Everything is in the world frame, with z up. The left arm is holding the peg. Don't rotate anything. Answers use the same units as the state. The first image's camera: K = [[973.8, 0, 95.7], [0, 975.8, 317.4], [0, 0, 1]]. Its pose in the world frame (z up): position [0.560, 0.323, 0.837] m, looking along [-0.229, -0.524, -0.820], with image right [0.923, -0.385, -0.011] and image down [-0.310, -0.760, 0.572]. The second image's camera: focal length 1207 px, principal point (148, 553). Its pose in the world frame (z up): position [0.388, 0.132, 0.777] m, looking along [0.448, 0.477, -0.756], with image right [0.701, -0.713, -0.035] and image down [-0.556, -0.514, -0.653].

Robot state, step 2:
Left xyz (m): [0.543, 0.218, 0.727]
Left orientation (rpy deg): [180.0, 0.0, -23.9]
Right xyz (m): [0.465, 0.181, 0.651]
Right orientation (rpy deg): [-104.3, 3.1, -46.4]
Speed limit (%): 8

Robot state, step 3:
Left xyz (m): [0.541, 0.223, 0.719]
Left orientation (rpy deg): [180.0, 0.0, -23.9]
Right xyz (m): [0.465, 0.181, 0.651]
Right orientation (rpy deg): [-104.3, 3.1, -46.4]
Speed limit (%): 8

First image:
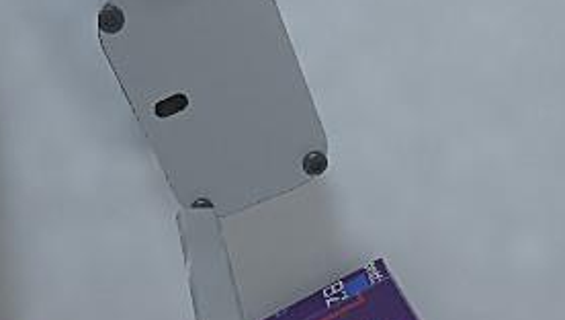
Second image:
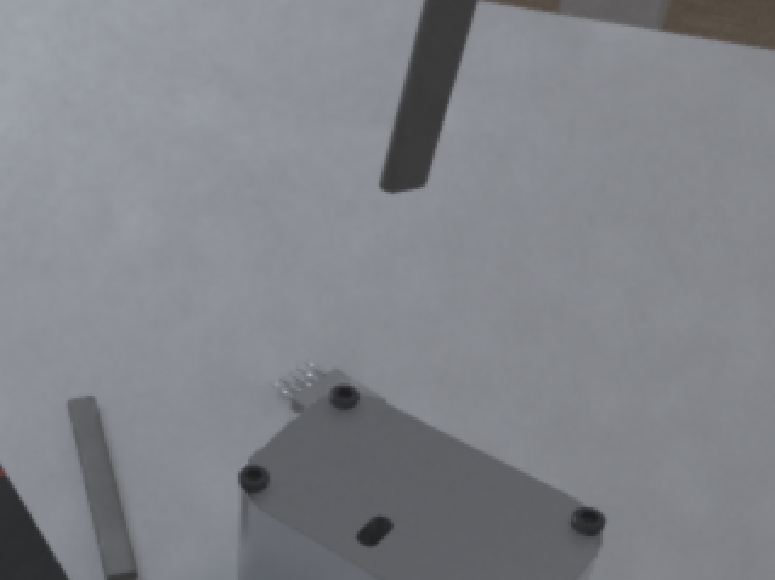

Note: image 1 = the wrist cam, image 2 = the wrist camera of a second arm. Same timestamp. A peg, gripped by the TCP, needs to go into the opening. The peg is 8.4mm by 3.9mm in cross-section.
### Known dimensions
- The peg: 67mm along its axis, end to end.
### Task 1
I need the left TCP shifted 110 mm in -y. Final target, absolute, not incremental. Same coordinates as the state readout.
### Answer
[0.541, 0.113, 0.719]

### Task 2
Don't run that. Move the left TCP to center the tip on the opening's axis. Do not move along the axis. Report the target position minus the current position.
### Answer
[-0.004, -0.008, 0.000]
